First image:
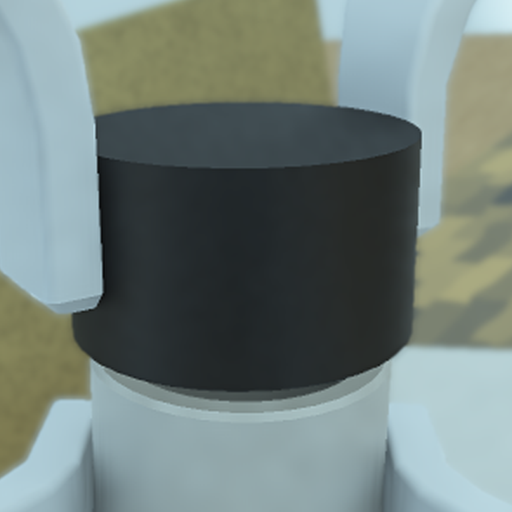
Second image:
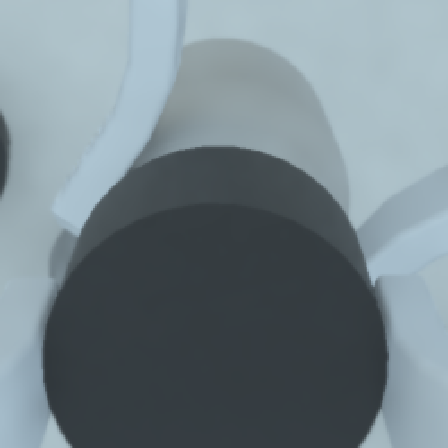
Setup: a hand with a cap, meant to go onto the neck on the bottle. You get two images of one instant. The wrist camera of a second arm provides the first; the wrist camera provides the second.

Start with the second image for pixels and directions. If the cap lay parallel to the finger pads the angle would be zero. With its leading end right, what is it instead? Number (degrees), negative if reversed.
0

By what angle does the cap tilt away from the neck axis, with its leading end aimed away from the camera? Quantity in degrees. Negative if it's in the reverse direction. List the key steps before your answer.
Leading end at [218, 286]
20 mm back along its center line: [215, 361]
If it were straight, that would be at [216, 352]
The difference has a component of 9.0 px farther from the camera
At about 8.66 px/mm, that's 9.0 / 8.66 = 1.0 mm
Its tail end leans asin(1.0 / 20) = 3° that way, so its leading end points closer to the camera
Final answer: -3
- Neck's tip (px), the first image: [241, 344]
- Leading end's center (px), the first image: [242, 323]
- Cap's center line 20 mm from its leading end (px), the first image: [241, 143]
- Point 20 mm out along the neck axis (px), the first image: [244, 168]
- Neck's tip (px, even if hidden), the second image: [219, 279]
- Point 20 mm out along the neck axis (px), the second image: [218, 342]
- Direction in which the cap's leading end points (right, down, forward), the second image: [-0.01, -0.26, 0.96]
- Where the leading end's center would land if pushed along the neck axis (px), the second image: [218, 279]
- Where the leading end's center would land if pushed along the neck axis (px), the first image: [242, 344]

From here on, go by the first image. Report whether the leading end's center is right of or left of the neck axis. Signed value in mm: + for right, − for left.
0.1

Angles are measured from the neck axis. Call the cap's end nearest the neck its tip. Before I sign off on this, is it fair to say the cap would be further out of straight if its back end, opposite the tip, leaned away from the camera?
Yes

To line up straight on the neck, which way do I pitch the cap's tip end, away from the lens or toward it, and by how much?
Away from the lens, 3°
